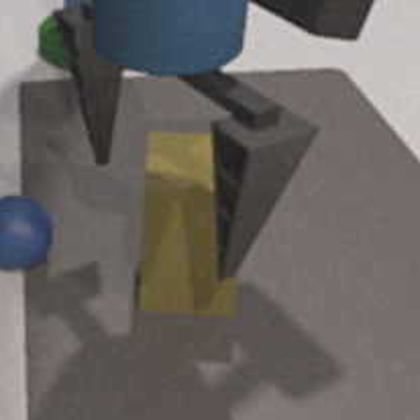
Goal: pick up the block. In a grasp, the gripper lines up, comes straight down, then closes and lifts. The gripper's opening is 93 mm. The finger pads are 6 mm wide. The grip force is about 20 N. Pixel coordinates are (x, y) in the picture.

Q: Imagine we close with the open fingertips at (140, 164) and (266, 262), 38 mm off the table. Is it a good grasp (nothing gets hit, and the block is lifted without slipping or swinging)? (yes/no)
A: yes
